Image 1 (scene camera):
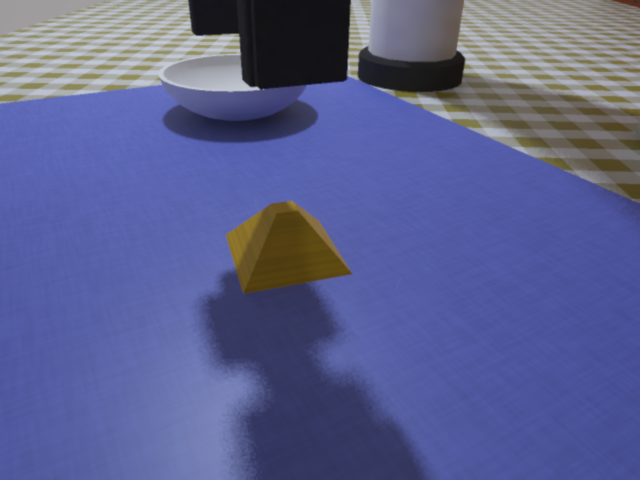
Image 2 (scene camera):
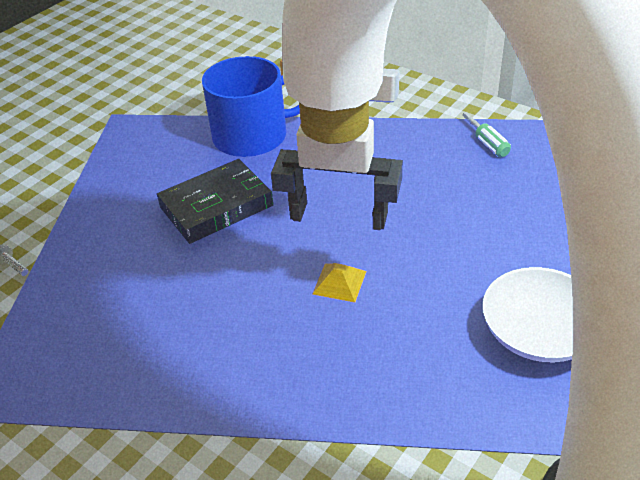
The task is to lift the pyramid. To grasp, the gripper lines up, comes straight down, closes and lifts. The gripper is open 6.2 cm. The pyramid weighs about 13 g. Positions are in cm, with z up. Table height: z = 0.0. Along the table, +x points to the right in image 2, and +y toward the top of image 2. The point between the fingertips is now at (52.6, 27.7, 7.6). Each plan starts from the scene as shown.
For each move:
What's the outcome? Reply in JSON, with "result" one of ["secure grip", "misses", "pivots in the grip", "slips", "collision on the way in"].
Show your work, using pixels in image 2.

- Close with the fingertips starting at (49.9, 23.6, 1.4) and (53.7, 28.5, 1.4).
Open fingertips: (311, 299) and (352, 259)
Their height above the table: 1.4 cm
Way in: clear.
The fingers overlap it by 0.6 cm from their tips.
They meet a corner or a slope.
That's too steep for friction to hold.
Answer: {"result": "slips"}

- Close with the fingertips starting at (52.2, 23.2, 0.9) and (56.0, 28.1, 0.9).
Open fingertips: (337, 306) and (377, 265)
Their height above the table: 0.9 cm
Way in: clear.
The fingers overlap it by 0.7 cm from their tips.
They meet a corner or a slope.
That's too steep for friction to hold.
Answer: {"result": "slips"}
